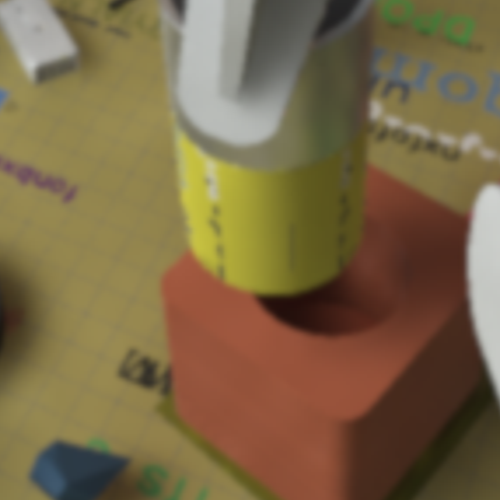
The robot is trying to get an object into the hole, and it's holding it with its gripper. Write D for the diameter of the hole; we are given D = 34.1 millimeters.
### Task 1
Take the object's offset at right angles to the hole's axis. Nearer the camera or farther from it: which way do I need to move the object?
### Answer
Farther from it.
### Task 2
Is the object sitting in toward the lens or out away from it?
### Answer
in
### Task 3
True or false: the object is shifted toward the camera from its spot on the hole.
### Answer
True
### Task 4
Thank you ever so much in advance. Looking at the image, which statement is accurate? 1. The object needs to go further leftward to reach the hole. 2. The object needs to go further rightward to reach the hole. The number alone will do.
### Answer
2
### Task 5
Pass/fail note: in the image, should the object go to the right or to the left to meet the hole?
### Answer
To the right
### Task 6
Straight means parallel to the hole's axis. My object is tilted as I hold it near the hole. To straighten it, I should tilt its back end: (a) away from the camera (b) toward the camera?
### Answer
a
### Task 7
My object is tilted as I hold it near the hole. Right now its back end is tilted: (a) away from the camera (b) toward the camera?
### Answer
b
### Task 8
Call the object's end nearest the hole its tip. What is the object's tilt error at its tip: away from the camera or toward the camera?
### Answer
The tip is off by 4° away from the camera.
